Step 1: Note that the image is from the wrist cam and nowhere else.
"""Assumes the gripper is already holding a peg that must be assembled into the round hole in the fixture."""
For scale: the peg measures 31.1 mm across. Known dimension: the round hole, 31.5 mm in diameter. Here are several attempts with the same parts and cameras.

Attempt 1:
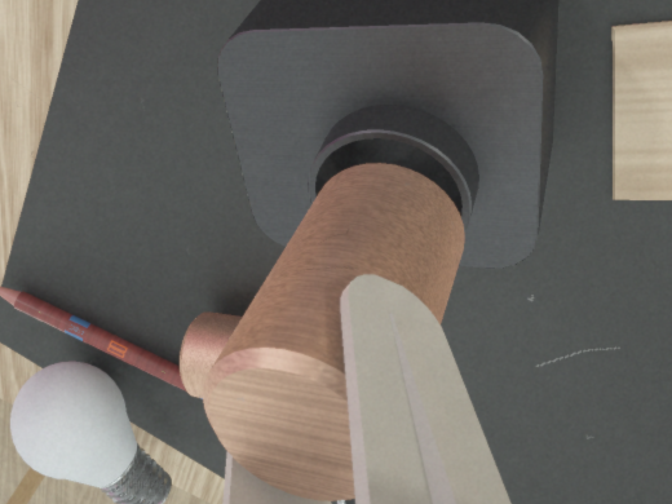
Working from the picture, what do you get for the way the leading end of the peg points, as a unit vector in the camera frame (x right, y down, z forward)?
[0.40, -0.53, 0.75]

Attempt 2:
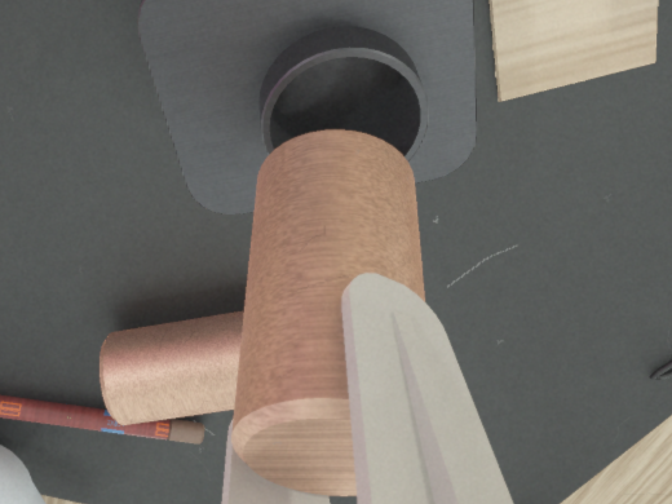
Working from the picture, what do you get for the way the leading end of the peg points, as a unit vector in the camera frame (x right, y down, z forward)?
[0.10, -0.75, 0.66]

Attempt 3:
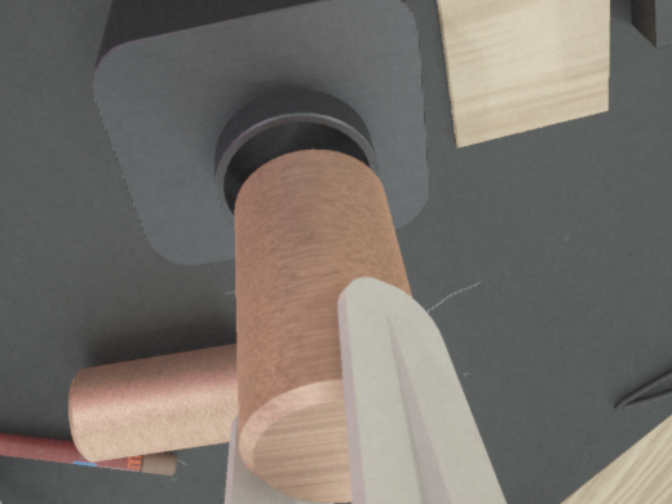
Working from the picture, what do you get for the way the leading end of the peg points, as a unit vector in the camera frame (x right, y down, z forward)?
[0.00, -0.64, 0.77]

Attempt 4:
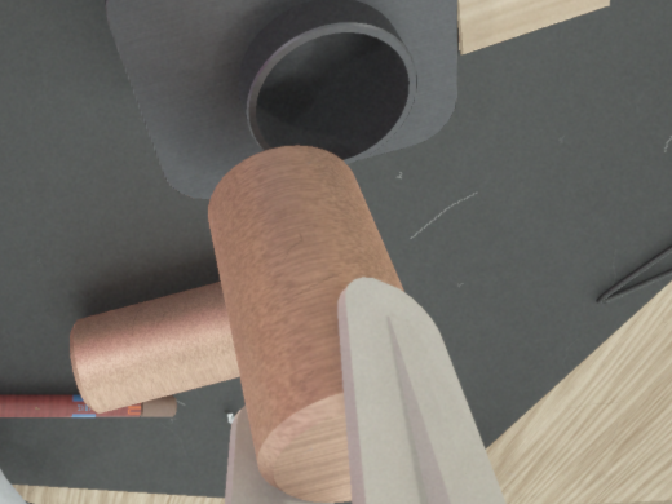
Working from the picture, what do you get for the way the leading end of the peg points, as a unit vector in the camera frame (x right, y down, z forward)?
[-0.15, -0.67, 0.72]

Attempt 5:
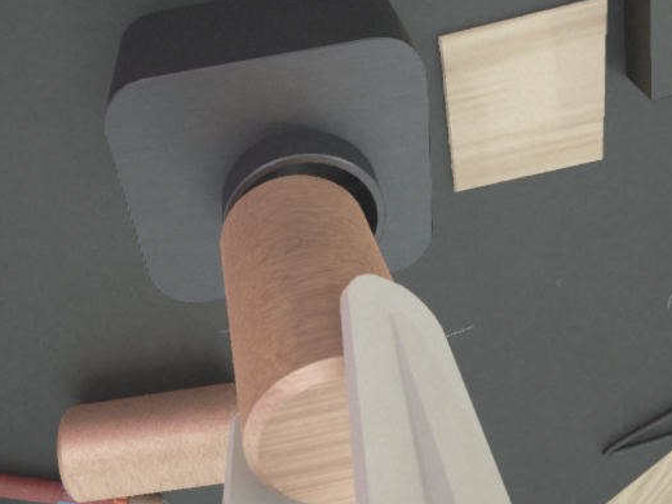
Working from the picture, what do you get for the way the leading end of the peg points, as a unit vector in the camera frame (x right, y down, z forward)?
[-0.07, -0.50, 0.86]

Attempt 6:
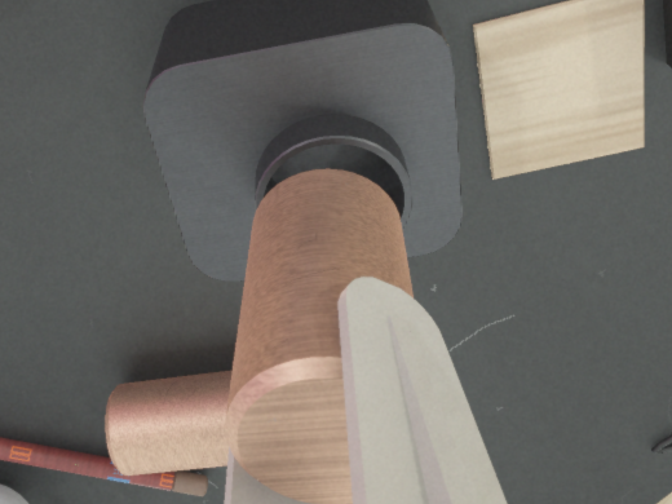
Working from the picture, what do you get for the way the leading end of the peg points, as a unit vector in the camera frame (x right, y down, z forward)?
[0.10, -0.53, 0.84]

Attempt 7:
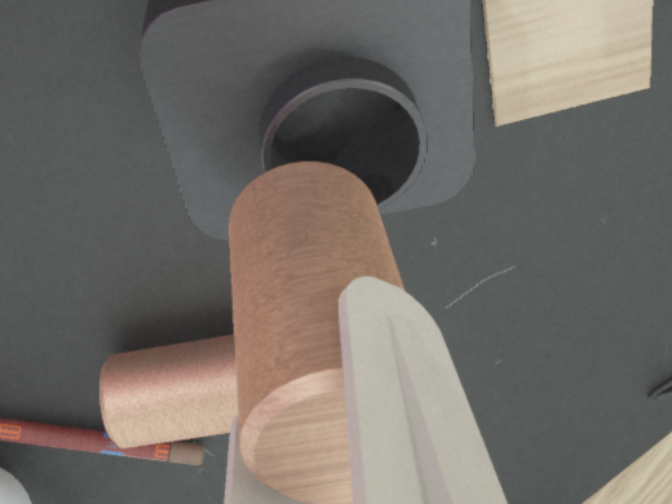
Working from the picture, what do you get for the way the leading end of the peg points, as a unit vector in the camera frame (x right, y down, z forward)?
[-0.03, -0.58, 0.82]

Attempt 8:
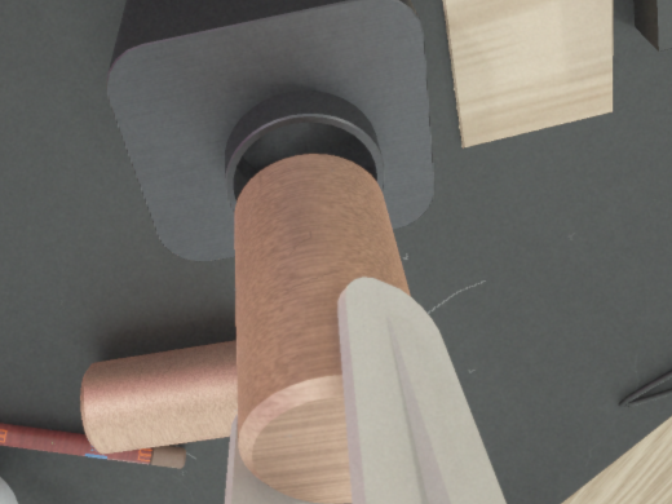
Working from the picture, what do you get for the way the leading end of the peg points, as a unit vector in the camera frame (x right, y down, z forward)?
[0.00, -0.62, 0.79]
